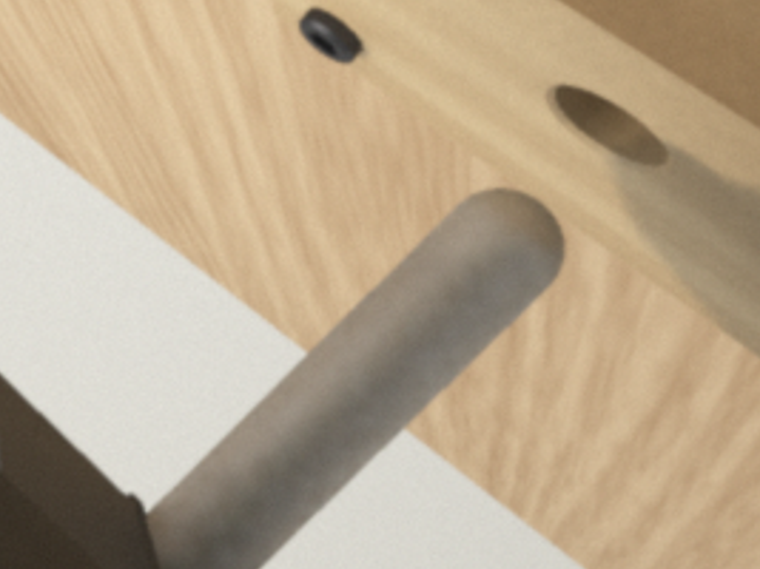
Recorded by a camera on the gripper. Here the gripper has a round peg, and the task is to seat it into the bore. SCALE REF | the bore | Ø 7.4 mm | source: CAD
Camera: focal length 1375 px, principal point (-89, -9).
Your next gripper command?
Swing the round peg's tail end 6° to the right and 13° toward the viewer, pivoting on its tip. Shift the round peg 3.5 mm away from the viewer. Then guide it straight in.
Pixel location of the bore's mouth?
(606, 129)
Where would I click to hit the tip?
(543, 205)
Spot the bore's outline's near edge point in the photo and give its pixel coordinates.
(621, 110)
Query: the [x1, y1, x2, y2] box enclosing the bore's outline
[551, 88, 665, 170]
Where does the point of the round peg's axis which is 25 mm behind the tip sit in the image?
(239, 504)
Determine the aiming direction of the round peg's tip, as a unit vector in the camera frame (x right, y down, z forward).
[0.68, -0.73, -0.09]
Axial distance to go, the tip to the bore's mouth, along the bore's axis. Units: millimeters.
7.4 mm
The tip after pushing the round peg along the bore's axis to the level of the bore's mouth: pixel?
(619, 110)
